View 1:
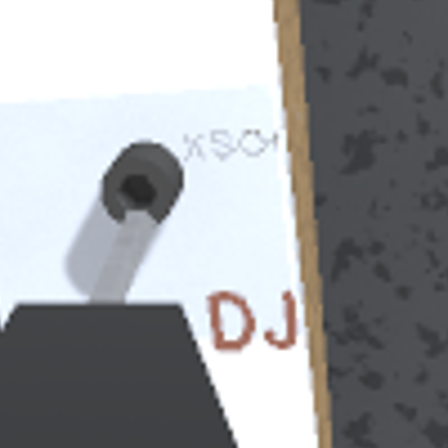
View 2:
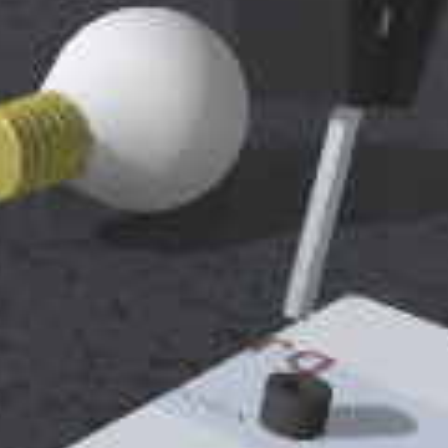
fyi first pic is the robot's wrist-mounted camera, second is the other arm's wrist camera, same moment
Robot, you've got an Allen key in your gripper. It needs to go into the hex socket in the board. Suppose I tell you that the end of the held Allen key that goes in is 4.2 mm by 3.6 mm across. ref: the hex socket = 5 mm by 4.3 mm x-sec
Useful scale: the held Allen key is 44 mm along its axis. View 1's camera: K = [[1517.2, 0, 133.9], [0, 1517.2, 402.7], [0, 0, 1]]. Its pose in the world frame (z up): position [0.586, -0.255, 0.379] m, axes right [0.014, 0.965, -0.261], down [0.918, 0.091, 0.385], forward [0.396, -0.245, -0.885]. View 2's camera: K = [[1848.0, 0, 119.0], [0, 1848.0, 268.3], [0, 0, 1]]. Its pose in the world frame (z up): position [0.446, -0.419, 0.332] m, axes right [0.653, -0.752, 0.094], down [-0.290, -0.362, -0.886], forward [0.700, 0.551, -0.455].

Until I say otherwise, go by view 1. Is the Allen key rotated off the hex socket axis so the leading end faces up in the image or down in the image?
up
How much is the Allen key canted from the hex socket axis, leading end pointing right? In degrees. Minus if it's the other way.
-2.1
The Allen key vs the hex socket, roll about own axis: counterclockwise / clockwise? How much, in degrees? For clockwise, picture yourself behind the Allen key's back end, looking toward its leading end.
Unclear from this view: somewhere between 5.0° clockwise and 28.0° counterclockwise. A closer look or another angle would help.
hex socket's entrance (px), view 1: x=136, y=193
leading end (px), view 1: x=139, y=222
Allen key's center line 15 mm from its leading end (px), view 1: x=111, y=290
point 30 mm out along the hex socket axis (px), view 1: x=67, y=295
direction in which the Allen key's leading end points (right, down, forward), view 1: [0.21, -0.59, 0.78]
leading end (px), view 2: x=295, y=316
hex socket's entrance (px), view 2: x=299, y=385
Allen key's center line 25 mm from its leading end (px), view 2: x=339, y=140
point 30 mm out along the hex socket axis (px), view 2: x=342, y=183
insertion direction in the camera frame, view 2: [-0.15, 0.91, 0.38]
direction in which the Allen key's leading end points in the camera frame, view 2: [-0.21, 0.94, 0.26]
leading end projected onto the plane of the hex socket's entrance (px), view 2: x=282, y=378
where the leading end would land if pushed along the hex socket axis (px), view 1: x=158, y=193
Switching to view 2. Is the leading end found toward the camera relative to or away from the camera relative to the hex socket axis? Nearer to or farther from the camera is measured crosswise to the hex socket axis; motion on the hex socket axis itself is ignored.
away
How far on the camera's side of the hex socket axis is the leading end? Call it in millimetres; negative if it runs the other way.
-1.3
